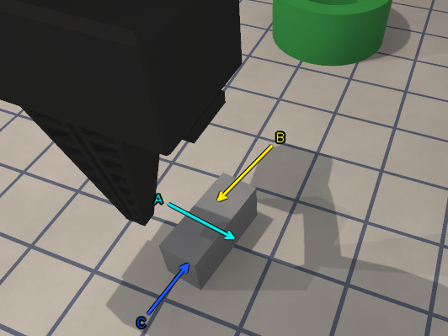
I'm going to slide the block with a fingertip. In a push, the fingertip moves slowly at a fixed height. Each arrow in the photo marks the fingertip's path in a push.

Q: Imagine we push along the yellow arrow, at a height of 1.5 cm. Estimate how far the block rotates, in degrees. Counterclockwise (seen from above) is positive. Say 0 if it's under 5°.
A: 9
